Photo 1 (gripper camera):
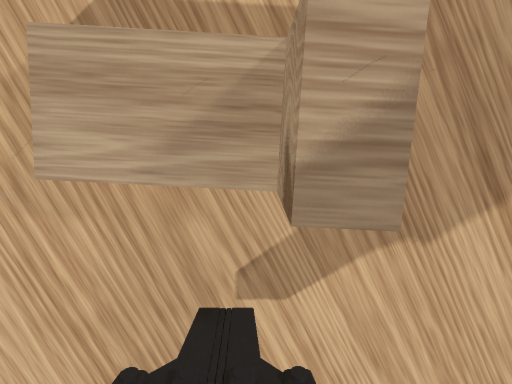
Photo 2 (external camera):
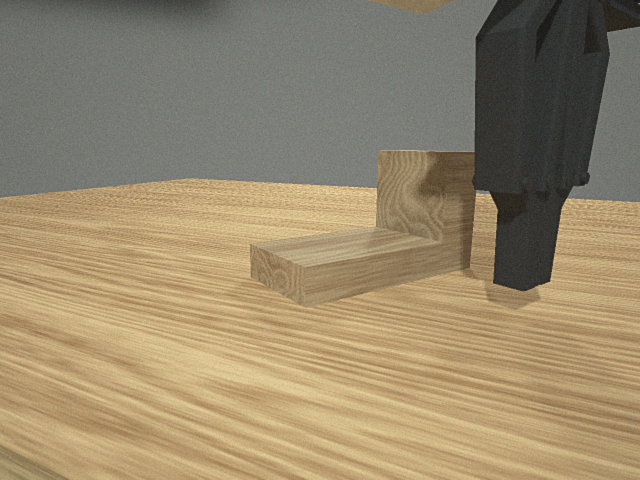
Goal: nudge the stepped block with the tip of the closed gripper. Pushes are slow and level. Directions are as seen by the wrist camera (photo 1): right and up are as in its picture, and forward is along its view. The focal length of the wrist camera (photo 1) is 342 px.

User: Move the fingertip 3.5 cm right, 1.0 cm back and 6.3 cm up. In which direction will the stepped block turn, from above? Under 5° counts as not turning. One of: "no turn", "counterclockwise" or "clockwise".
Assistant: counterclockwise

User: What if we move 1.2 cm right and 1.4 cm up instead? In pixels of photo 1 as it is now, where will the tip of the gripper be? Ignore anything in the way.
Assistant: (258, 287)

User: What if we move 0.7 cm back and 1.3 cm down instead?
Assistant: (224, 364)
